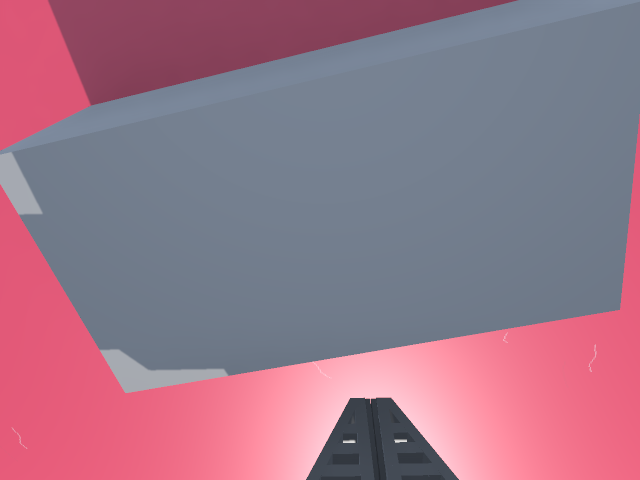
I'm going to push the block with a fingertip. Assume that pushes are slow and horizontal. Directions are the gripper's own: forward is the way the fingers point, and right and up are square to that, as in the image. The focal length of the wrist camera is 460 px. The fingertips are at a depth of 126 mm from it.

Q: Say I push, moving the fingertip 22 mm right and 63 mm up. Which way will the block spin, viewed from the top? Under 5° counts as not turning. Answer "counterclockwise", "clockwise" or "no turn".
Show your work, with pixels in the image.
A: The push goes from (370, 404) to (481, 189).
In the image, it goes mostly up.
The center of mass is at (328, 197). Projected to the push's height, it's at (327, 188).
The push's line passes right of the center of mass.
Pushing up, right of the center of mass, turns it counterclockwise.
Answer: counterclockwise
